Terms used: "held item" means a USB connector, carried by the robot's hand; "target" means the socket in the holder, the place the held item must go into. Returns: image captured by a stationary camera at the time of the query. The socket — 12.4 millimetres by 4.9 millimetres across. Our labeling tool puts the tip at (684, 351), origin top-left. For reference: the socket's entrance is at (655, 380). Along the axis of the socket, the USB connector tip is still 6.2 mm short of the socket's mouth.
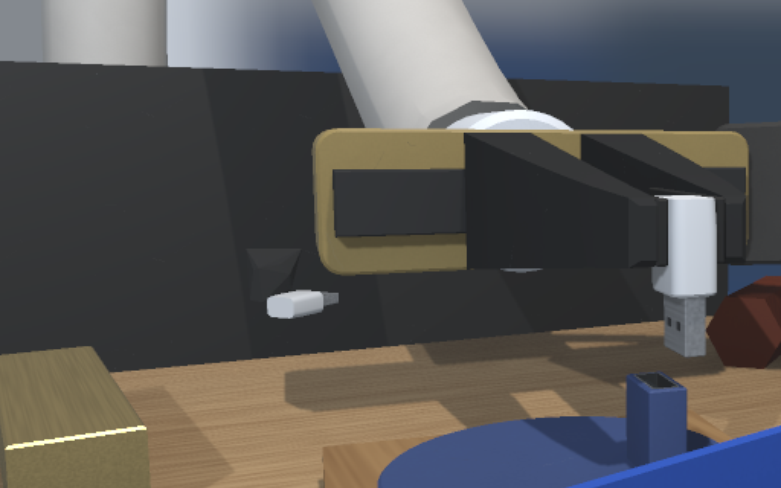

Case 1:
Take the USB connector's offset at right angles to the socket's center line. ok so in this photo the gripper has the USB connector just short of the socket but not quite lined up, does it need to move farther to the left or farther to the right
farther to the left
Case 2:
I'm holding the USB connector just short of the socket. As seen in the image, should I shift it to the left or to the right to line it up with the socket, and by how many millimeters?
To the left, 5.8 mm
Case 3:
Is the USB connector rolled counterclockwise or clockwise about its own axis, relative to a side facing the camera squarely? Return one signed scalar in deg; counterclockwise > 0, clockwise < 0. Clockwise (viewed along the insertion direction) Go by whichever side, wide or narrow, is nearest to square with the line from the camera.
21
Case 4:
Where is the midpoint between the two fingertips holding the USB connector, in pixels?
(692, 231)
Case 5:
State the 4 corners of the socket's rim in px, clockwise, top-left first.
(634, 374), (657, 372), (677, 386), (654, 388)
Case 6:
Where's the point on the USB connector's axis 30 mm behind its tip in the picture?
(683, 202)
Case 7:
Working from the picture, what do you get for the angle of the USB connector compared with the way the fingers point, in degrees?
90°
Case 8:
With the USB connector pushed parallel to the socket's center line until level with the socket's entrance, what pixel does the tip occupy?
(684, 381)
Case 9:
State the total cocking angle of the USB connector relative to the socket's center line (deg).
1°
